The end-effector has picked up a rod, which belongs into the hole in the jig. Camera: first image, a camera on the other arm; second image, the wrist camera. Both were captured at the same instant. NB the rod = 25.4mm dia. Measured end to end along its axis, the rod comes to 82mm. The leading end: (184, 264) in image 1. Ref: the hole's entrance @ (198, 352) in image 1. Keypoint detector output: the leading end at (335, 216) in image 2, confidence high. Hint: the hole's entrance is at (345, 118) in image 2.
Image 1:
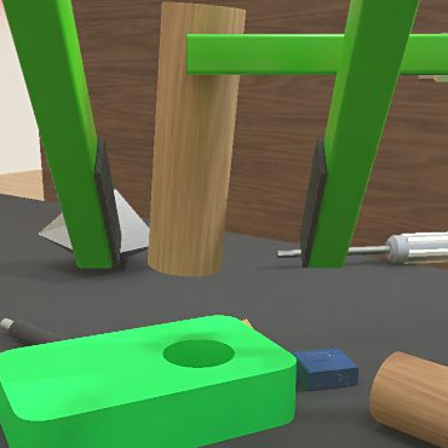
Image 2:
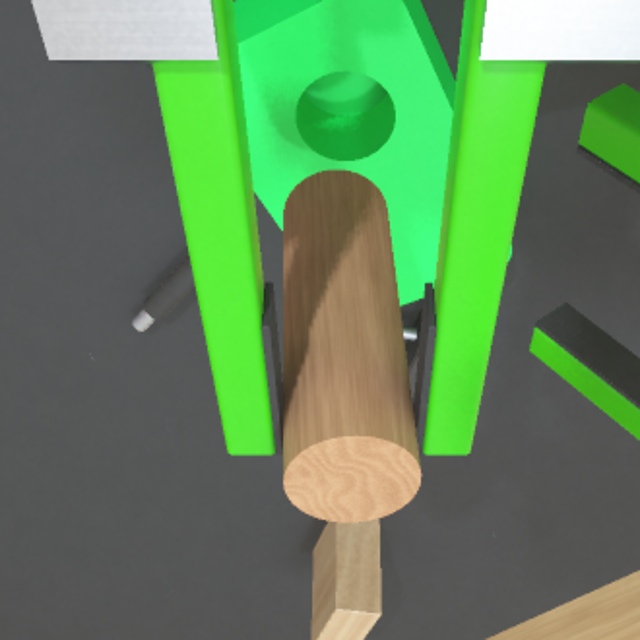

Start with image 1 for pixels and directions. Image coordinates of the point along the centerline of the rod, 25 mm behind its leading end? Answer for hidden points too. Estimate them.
(189, 192)
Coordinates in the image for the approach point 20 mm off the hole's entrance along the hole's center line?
(198, 299)
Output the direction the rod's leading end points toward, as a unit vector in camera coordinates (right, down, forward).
[-0.09, 0.93, 0.35]
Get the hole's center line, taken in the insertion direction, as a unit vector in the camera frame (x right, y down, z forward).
[0.00, 0.95, 0.30]
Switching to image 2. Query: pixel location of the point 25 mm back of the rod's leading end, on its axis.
(339, 282)
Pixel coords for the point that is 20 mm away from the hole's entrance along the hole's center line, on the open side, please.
(345, 167)
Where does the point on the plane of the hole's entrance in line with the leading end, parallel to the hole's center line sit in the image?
(336, 134)
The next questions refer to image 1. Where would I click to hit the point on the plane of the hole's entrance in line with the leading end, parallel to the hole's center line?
(185, 350)
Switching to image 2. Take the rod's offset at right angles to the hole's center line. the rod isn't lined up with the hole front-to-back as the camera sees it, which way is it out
back, away from the camera
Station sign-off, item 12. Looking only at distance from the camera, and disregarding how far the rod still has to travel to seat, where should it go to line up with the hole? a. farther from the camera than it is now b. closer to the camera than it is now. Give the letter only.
b
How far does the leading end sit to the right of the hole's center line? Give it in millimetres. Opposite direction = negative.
-2
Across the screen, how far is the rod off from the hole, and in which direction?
2 mm to the left
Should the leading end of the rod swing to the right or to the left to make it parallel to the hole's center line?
right
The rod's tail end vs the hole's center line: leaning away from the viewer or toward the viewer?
toward
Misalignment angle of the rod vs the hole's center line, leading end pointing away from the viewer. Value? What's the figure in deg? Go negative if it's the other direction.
+5.1
